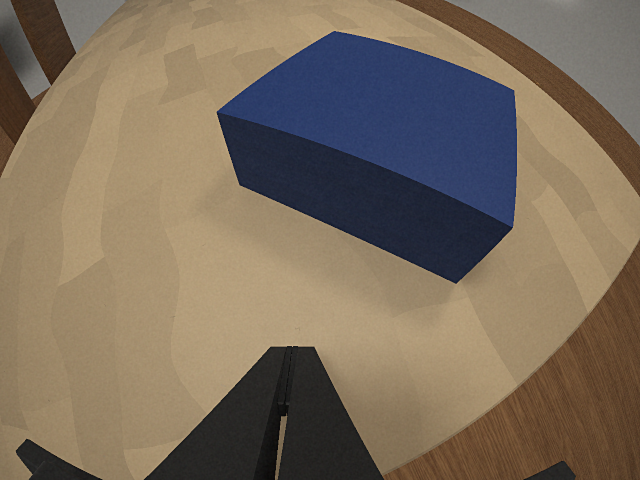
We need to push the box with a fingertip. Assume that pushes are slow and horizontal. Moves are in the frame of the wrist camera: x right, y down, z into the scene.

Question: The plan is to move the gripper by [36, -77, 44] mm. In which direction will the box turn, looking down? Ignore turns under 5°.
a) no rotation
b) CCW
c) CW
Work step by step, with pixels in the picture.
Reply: The push goes from [292, 351] to [369, 173].
In the picture, it goes mostly up.
The center of mass is at [389, 125]. Projected to the push's height, it's at [385, 143].
The push's line passes through the center of mass.
Pushing up, through the center of mass, slides it with almost no turn.
Answer: a

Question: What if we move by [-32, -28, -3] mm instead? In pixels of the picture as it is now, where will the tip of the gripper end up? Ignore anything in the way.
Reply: [206, 280]

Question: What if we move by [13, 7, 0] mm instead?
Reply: [326, 367]

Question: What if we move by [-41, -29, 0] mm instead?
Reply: [188, 273]

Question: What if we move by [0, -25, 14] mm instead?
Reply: [295, 282]
